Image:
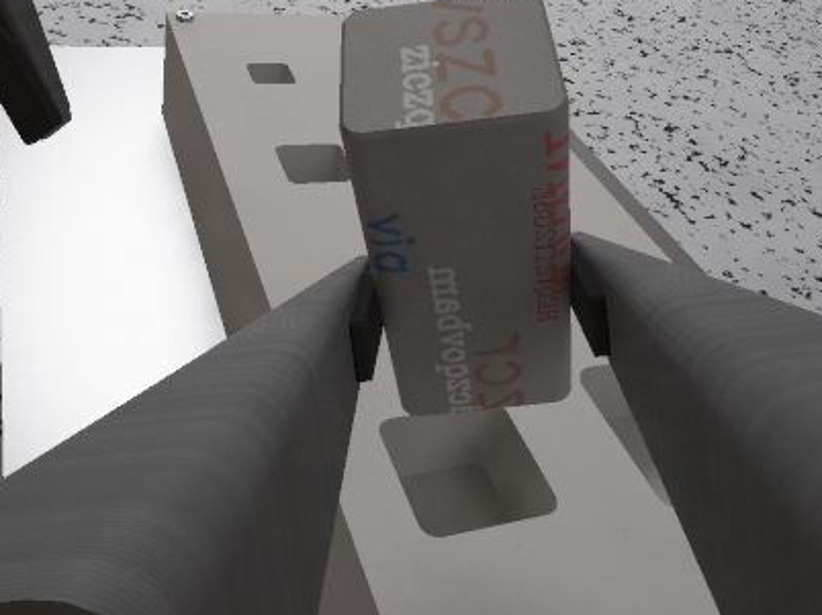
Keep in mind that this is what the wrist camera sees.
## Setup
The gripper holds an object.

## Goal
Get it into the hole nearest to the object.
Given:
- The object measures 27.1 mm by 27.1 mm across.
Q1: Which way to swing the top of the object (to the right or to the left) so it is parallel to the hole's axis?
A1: right
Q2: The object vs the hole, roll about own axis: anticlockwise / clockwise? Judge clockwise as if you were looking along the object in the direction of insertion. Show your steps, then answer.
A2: Across its tip, its midline runs from (402, 349) to (557, 333)
Matched to the hole, that would run from (407, 368) to (550, 314)
So it's rolled about 18° clockwise
So: clockwise
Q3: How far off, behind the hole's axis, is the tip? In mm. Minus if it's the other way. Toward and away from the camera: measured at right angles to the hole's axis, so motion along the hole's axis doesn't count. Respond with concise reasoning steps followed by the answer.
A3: Tip at (479, 341), hole at (466, 464)
Gap along the axis ≈ 34.1 mm
Pushed straight in, it lands at (441, 479)
Its miss has a component of 22.1 px toward the viewer
Scale that way ≈ 4.11 px/mm
Offset = 22.1 / 4.11 = 5.4 mm
So: -5.4
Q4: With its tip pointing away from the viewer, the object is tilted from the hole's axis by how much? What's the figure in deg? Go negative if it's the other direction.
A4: 16
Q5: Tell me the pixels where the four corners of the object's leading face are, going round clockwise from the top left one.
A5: (400, 290), (546, 274), (570, 399), (405, 416)
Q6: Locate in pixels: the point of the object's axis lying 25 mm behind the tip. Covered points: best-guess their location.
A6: (467, 239)
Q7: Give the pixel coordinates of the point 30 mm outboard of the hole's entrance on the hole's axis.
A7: (501, 346)
